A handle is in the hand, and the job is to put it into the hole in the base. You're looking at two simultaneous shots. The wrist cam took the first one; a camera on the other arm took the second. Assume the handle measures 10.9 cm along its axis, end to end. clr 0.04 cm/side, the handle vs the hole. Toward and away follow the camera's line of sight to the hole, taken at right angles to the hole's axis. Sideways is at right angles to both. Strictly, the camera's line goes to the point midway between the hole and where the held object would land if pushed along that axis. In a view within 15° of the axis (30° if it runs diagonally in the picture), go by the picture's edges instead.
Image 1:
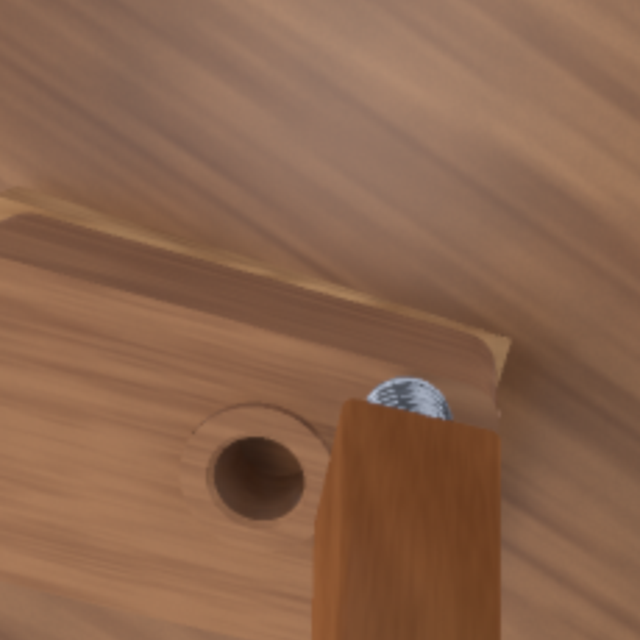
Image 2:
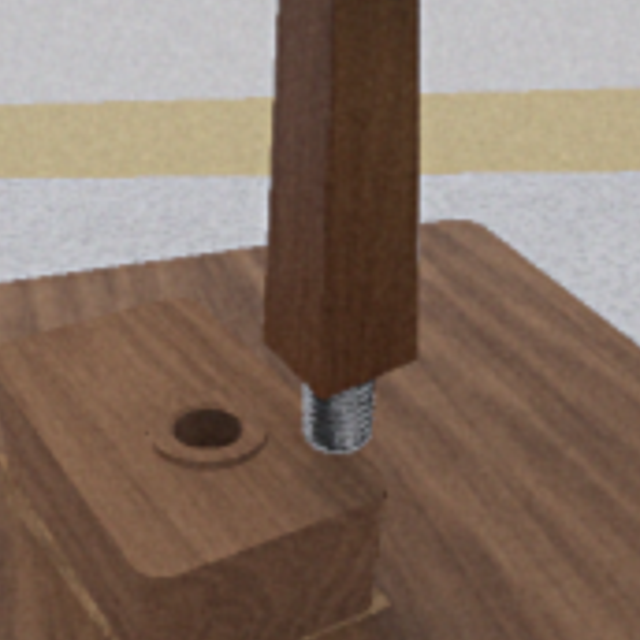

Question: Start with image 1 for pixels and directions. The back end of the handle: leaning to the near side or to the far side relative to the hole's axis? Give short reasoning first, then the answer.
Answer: Tip at [406, 416]
50 mm back along its center line: [404, 578]
If it were straight, that would be at [385, 538]
The difference has a component of 33.2 px to the far side
At about 6.7 px/mm, that's 33.2 / 6.7 = 5.0 mm
Its back end leans asin(5.0 / 50) = 6° that way, so its tip points to the near side
Final answer: far side

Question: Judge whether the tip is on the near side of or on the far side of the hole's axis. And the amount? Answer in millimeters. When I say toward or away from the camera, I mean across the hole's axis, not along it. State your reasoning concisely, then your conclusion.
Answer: Image 1: tip at [406, 416], hole at [258, 481]
Image 2: tip at [337, 432], hole at [207, 424]
Let g be the gap along the axis, d the offset away from image 1's camera, and s the offset to the right in image 1
s ≈ 21.2 mm
In image 1 it looks -21.3 mm out along the axis: 0.42 g + 0.9 d - 0.11 s = -21.3
In image 2 it looks -2.4 mm out along the axis: 0.82 g - 0.22 d - 0.53 s = -2.4
Solving: g = 4.6 mm, d = -23.2 mm
Final answer: 23.2 mm to the near side

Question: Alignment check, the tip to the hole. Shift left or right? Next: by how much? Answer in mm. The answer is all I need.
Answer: 21.2 mm left

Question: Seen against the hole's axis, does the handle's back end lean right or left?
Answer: right
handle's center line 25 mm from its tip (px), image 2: [339, 343]
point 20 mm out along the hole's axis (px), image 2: [205, 351]
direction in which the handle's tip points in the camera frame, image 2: [0.06, 0.64, 0.77]
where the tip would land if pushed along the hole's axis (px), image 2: [336, 449]
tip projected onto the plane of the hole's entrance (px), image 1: [407, 408]
